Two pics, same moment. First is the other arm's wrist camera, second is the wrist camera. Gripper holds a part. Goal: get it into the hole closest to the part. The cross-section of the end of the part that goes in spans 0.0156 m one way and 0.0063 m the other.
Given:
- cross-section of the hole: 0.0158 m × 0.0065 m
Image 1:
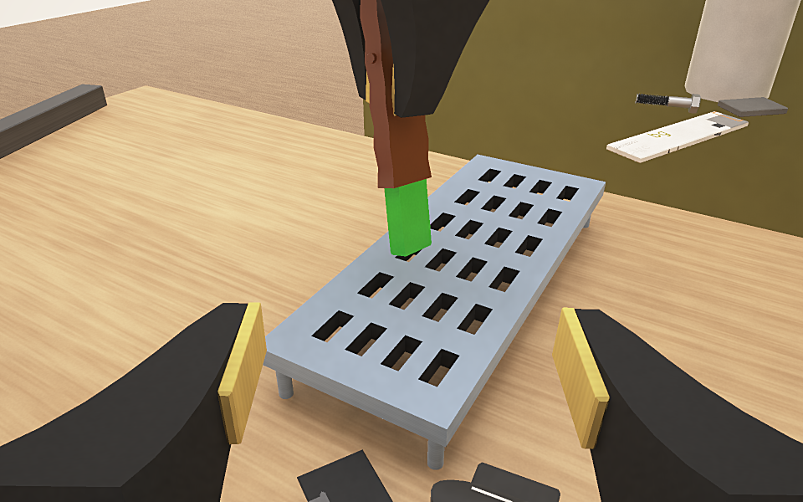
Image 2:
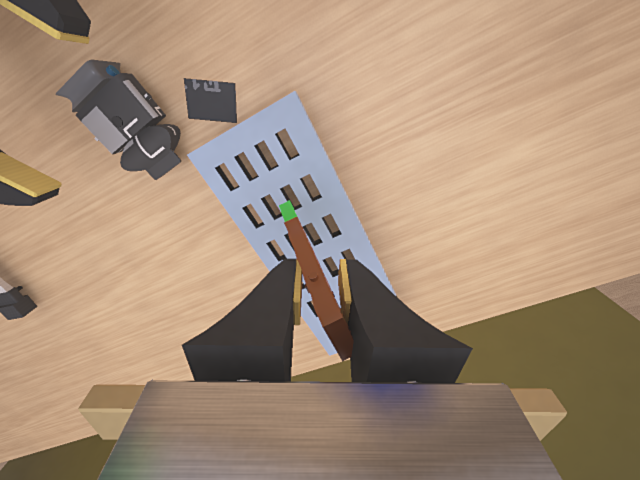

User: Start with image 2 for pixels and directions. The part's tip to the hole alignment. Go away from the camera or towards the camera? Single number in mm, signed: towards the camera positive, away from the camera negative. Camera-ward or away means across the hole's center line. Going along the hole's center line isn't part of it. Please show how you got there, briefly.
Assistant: Image 2: tip at (289, 213), hole at (291, 197)
Image 1: tip at (411, 249), hole at (407, 295)
Let g be the gap along the axis, d the offset away from image 2's camera, and s the offset to the right in image 2
s ≈ 1.9 mm
In image 2 it looks 8.4 mm out along the axis: 0.37 g + 0.93 d - 0.01 s = 8.4
In image 1 it looks 15.8 mm out along the axis: 0.8 g + 0.16 d + 0.57 s = 15.8
Solving: g = 18.0 mm, d = 1.9 mm
Final answer: 1.9
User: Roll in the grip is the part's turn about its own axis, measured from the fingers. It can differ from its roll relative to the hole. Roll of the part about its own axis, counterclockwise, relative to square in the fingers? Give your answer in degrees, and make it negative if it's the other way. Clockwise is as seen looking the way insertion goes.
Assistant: 22
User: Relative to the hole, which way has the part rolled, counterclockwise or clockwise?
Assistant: clockwise
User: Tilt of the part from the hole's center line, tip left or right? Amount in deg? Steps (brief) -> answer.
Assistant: Tip at (289, 213)
50 mm back along its center line: (314, 272)
If it were straight, that would be at (274, 266)
The difference has a component of 40.2 px right
At about 2.59 px/mm, that's 40.2 / 2.59 = 15.5 mm
Its rear end leans asin(15.5 / 50) = 18° that way, so its tip points left
Final answer: 18 deg left
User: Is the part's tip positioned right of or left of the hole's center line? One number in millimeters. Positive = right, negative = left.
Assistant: 1.9
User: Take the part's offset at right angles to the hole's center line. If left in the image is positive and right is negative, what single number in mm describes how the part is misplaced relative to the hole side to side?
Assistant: -1.9 mm
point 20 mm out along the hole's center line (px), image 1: (407, 248)
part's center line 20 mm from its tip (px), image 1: (406, 193)
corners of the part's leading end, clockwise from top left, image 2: (279, 205), (289, 200), (299, 222), (290, 226)
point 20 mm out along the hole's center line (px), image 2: (286, 211)
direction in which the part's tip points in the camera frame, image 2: [-0.27, -0.52, 0.81]
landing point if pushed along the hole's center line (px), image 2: (293, 201)
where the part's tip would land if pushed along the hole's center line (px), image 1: (411, 291)
